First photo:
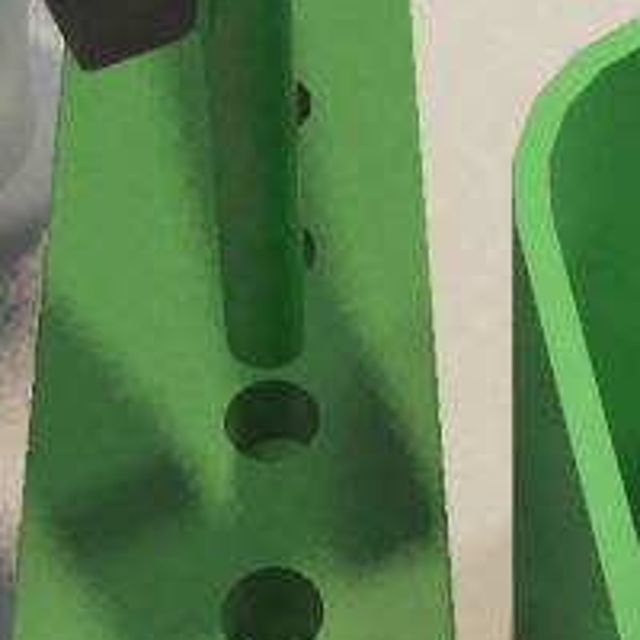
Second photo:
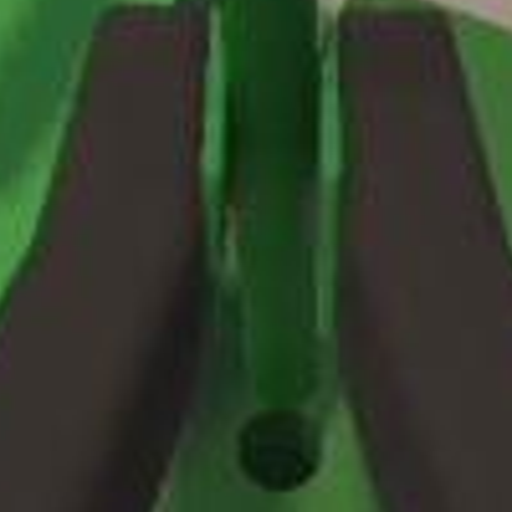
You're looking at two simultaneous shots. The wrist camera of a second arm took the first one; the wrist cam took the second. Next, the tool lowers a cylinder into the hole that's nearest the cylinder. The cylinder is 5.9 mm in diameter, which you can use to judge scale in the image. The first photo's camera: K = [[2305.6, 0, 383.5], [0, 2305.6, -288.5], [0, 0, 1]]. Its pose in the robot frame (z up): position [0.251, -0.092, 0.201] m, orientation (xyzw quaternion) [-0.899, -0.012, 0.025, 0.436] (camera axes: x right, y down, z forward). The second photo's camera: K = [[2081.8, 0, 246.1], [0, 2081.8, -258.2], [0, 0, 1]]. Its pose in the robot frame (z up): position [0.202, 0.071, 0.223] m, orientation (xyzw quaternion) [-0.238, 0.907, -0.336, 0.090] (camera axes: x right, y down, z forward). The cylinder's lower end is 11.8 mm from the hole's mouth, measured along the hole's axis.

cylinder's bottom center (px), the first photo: (267, 335)
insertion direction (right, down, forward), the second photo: [0.00, 0.65, 0.76]
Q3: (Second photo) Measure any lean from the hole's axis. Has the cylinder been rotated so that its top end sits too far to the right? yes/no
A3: no
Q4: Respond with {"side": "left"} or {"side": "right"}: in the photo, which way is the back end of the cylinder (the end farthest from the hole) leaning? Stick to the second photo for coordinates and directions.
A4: {"side": "left"}
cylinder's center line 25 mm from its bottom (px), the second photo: (276, 226)
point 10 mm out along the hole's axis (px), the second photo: (281, 399)
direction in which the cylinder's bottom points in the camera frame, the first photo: [0.01, 0.80, 0.60]
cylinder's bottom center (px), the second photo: (283, 374)
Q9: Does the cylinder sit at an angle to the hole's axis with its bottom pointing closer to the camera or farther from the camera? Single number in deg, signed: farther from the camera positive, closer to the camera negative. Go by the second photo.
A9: 0
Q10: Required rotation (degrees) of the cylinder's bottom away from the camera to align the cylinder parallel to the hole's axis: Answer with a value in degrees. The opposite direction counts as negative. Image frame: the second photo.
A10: 0
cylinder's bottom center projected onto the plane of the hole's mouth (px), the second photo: (281, 433)
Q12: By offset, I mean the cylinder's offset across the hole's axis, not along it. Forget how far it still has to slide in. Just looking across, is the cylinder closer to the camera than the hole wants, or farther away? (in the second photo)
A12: farther away
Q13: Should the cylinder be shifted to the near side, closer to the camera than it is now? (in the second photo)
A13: Yes
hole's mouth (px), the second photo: (280, 449)
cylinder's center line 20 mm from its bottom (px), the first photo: (254, 144)
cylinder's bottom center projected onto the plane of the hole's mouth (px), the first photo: (277, 433)
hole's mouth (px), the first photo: (271, 420)
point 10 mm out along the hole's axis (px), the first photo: (262, 337)
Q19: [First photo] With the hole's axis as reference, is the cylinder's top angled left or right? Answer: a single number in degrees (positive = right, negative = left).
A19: 1
